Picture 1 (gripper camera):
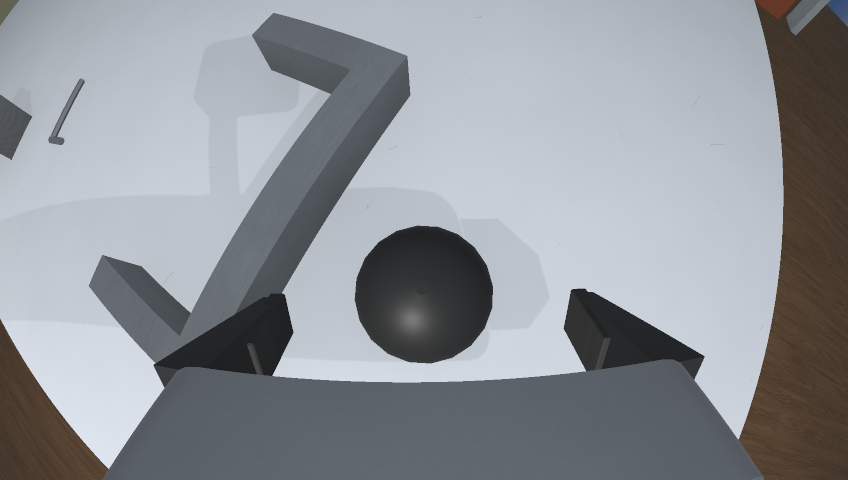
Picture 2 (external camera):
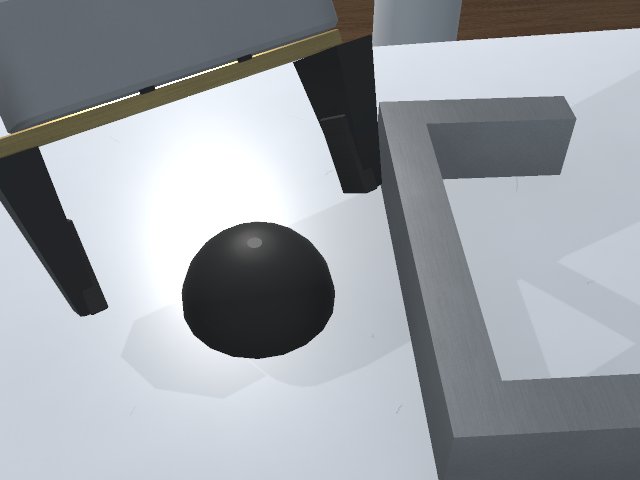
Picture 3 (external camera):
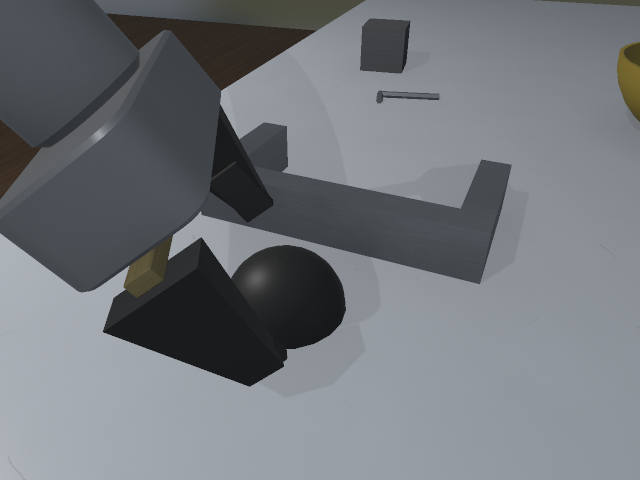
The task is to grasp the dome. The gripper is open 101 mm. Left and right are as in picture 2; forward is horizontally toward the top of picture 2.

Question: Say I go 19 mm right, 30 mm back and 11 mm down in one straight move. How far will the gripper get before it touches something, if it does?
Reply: About 12 mm
